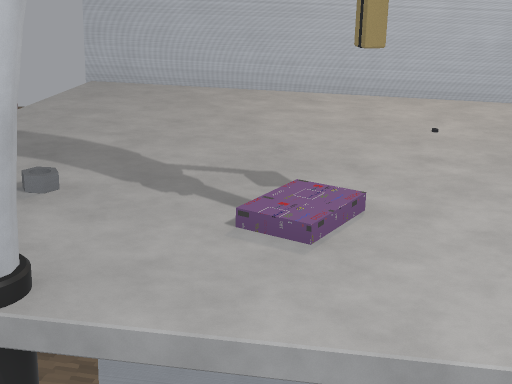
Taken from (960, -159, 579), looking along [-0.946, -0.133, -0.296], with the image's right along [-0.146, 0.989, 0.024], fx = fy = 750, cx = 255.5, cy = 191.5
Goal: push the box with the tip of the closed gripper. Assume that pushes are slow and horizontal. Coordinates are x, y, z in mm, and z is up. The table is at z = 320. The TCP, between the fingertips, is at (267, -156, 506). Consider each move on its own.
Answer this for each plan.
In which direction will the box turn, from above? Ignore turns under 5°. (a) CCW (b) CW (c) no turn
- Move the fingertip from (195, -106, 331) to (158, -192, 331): a
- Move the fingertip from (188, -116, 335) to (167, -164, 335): a
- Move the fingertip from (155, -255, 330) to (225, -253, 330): a
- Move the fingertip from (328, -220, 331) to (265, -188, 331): a
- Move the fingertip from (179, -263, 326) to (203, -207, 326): b
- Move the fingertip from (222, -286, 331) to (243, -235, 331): a
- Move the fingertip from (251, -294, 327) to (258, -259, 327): a
